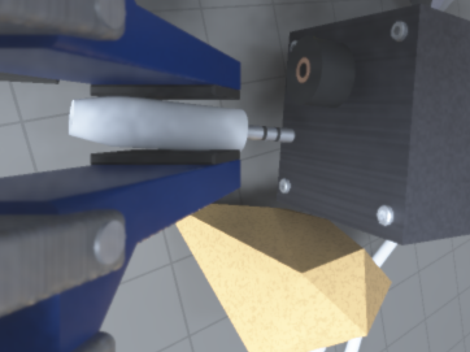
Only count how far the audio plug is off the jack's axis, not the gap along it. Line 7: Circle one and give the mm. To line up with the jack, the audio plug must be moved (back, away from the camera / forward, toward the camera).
Forward, toward the camera, 2 mm

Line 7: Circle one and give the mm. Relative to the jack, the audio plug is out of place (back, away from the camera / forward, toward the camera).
Back, away from the camera, 2 mm

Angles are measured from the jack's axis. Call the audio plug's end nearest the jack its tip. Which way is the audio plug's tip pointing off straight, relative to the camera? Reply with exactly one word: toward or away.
toward

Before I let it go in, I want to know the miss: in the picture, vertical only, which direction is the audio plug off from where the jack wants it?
Down

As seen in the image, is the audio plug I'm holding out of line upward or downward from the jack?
downward
